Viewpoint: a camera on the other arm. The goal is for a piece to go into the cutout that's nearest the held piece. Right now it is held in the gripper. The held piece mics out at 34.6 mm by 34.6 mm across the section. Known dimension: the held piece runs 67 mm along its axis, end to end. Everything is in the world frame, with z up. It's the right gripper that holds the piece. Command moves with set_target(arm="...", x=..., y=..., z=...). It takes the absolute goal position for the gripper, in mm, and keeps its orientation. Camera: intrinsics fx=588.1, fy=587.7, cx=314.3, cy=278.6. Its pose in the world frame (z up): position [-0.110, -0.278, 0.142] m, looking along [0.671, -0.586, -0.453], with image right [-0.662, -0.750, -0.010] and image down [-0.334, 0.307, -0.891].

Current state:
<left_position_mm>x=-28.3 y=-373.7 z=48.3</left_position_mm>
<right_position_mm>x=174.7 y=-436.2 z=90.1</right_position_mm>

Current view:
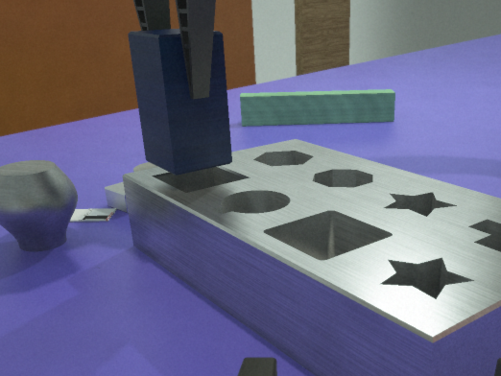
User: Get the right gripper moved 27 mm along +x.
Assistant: set_target(arm="right", x=201.7, y=-436.2, z=90.1)
